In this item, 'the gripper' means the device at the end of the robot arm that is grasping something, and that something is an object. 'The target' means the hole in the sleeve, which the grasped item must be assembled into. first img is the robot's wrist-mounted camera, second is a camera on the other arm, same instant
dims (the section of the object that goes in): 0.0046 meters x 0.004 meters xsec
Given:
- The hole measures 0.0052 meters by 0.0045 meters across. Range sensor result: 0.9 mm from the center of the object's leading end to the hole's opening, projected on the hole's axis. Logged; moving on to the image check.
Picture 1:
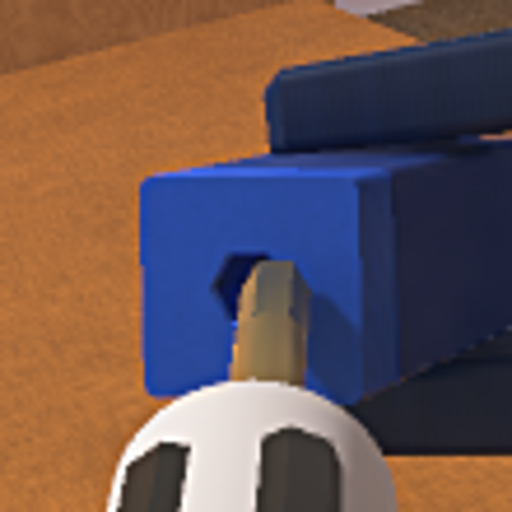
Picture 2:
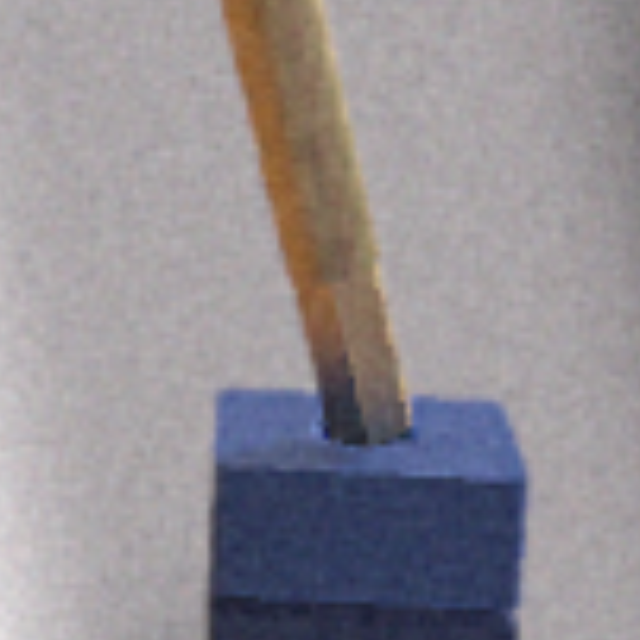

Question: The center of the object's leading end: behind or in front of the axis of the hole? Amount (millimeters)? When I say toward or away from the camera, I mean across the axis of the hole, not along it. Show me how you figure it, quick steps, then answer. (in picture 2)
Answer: Picture 2: tip at (371, 426), hole at (364, 431)
Picture 1: tip at (276, 288), hole at (249, 289)
Let g be the gap along the axis, d the offset away from picture 2's camera, and s the offset to the right in picture 2
s ≈ 0.3 mm
In picture 2 it looks 0.3 mm out along the axis: 0.97 g + 0.25 d = 0.3
In picture 1 it looks -1.8 mm out along the axis: 0.41 g + 0.86 d - 0.31 s = -1.8
Solving: g = 0.9 mm, d = -2.4 mm
Final answer: in front, 2.4 mm

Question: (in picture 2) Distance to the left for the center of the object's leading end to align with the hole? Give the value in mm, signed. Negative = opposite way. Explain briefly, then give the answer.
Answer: Tip at (371, 426), hole at (364, 431)
Gap along the axis ≈ 0.9 mm
Pushed straight in, it lands at (370, 443)
Its miss has a component of 6.4 px to the right
Scale that way ≈ 20.03 px/mm
Offset = 6.4 / 20.03 = 0.3 mm
Final answer: 0.3

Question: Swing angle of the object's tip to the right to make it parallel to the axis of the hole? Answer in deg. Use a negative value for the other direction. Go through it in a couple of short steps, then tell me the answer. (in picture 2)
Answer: Tip at (371, 426)
20 mm back along its center line: (289, 80)
If it were straight, that would be at (392, 31)
The difference has a component of 97.5 px to the left
At about 21.23 px/mm, that's 97.5 / 21.23 = 4.6 mm
Its back end leans asin(4.6 / 20) = 13° that way, so its tip points to the right
Final answer: -13

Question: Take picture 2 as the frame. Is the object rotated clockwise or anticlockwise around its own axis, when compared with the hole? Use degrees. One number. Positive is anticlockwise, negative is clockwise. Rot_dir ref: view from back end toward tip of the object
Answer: -4

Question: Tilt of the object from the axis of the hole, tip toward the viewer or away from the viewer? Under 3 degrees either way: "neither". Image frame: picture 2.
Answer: away

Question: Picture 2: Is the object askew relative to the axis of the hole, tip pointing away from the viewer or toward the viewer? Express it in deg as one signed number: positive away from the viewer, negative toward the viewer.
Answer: 21
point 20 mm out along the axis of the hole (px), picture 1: (119, 329)
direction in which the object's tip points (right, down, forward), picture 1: [0.00, -0.26, 0.97]
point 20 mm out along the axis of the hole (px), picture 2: (385, 43)
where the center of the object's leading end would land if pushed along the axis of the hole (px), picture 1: (281, 286)
